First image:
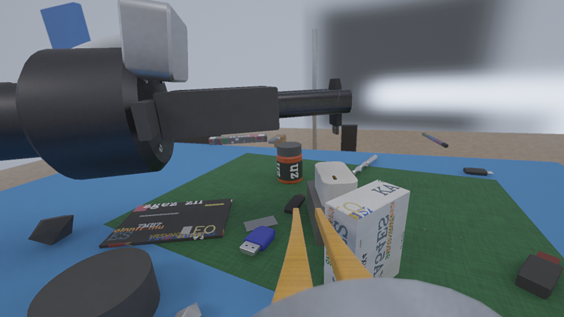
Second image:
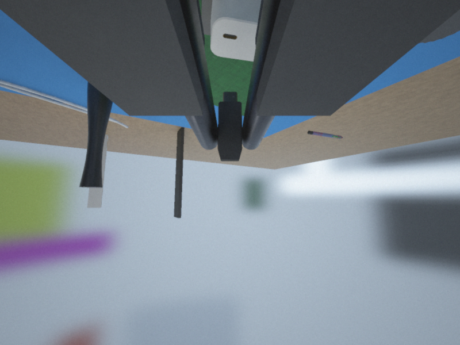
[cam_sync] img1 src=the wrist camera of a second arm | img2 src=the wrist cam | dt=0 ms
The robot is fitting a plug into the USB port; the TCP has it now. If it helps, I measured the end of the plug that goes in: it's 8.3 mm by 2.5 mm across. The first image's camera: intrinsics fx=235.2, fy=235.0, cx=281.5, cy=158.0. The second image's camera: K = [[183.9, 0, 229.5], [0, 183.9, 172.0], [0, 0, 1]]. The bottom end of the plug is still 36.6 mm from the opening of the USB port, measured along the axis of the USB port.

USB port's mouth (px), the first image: (334, 177)
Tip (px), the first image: (335, 133)
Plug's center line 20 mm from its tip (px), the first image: (335, 107)
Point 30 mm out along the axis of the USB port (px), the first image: (335, 142)
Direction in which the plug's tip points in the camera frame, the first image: [0.09, 0.94, 0.33]
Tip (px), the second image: (230, 92)
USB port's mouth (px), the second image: (230, 36)
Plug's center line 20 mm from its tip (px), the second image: (230, 125)
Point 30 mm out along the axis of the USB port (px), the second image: (230, 82)
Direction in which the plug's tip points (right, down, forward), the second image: [0.00, -0.98, 0.19]
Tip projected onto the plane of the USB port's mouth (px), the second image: (230, 36)
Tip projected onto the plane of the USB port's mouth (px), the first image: (334, 177)
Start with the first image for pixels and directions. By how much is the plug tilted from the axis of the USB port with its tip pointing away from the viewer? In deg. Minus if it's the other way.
1.3
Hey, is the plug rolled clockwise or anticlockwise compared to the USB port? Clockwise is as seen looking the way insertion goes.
Anticlockwise
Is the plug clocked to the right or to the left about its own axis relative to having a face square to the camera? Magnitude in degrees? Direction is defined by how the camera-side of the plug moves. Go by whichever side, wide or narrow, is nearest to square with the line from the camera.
Hard to tell from this view: probably between 17.0° right and 60.0° right. A closer look or another angle would help.
